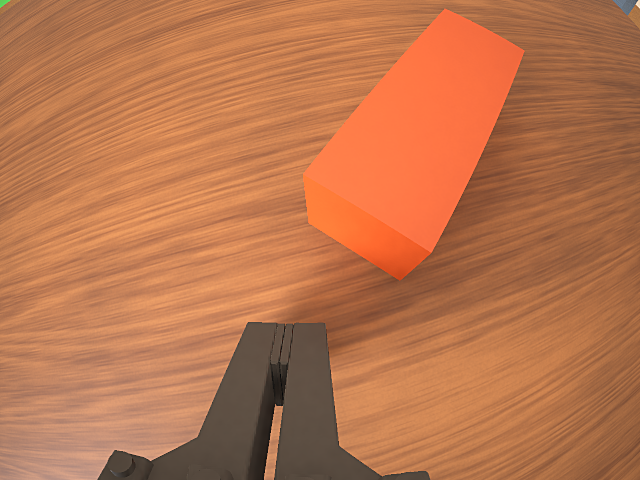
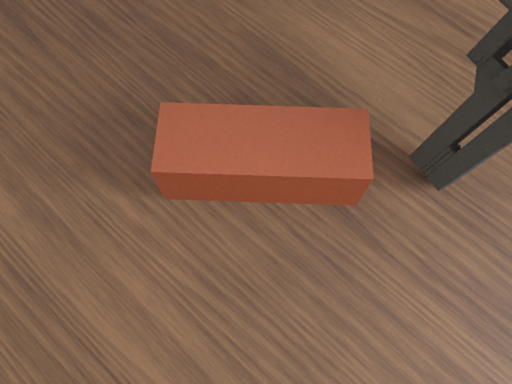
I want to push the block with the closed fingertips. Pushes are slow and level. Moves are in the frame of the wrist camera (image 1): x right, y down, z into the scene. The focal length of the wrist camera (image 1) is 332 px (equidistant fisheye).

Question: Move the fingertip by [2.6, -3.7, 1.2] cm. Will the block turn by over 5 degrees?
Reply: No.
